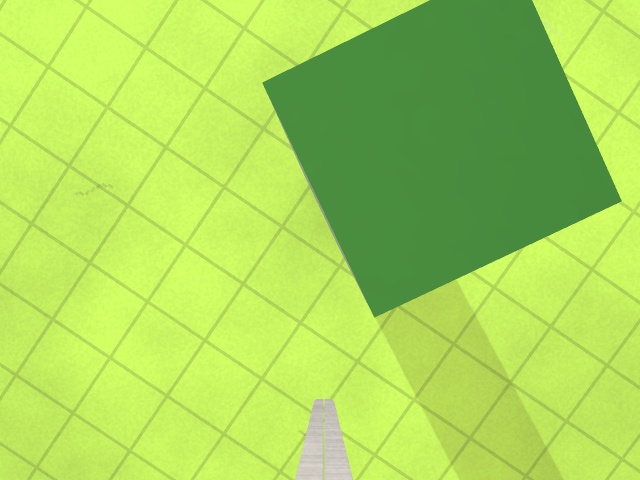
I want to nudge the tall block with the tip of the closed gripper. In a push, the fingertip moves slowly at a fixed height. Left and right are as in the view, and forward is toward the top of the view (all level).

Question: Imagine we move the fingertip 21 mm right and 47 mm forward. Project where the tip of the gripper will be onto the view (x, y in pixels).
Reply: [420, 193]

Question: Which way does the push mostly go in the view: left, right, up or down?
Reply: up

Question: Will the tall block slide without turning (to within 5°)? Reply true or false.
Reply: false
